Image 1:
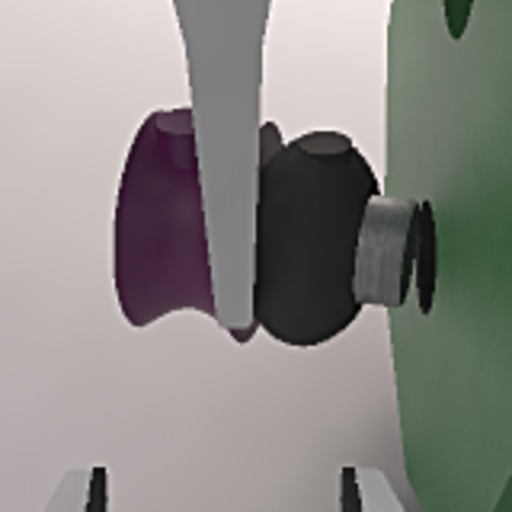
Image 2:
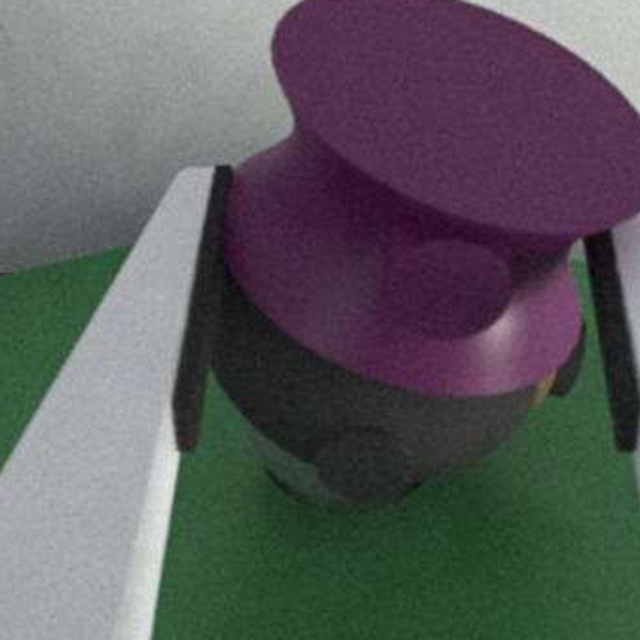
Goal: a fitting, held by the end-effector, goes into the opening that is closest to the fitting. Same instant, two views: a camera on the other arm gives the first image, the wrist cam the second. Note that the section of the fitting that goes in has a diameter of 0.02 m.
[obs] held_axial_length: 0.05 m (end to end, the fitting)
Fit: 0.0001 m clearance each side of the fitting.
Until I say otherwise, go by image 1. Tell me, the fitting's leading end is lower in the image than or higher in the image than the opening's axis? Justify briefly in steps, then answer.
Tip at [409, 254], opening at [425, 258]
Gap along the axis ≈ 3.6 mm
Pushed straight in, it lands at [429, 254]
Its miss has a component of 3.8 px toward the top of the picture
Scale that way ≈ 5.45 px/mm
Offset = 3.8 / 5.45 = 0.7 mm
Final answer: higher

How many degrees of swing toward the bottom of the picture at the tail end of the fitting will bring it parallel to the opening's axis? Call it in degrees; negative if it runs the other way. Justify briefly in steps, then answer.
Tip at [409, 254]
50 mm back along its center line: [154, 220]
If it were straight, that would be at [138, 261]
The difference has a component of 41.8 px toward the top of the picture
At about 5.37 px/mm, that's 41.8 / 5.37 = 7.8 mm
Its tail end leans asin(7.8 / 50) = 9° that way, so its tip points toward the bottom of the picture
Final answer: 9

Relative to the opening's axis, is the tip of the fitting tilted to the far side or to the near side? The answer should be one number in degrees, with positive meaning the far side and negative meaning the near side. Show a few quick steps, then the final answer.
If it were straight, the fitting would be seen about 80° from end-on
It's seen about 97° from end-on
Its tail end leans 97 - 80 = 17° to the far side, so its tip points to the near side
Final answer: -17

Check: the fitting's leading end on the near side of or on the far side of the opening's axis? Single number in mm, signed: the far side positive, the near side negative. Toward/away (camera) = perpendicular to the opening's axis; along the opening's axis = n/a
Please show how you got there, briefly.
Image 1: tip at [409, 254], opening at [425, 258]
Image 2: tip at [323, 437], opening at [350, 443]
Let g be the gap along the axis, d the offset away from image 1's camera, and s the offset downward in image 1
s ≈ -0.7 mm
In image 1 it looks 2.8 mm out along the axis: 0.98 g + 0.18 d = 2.8
In image 2 it looks -3.1 mm across the axis (right is positive): 0.89 d - 0.47 s = -3.1
Solving: g = 3.6 mm, d = -3.9 mm
Final answer: -3.9
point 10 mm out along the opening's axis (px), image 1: [372, 259]
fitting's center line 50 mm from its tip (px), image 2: [468, 100]
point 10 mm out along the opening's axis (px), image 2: [348, 383]
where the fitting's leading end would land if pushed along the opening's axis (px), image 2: [324, 459]

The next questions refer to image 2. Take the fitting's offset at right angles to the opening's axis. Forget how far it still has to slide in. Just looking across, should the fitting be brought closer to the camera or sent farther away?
farther away
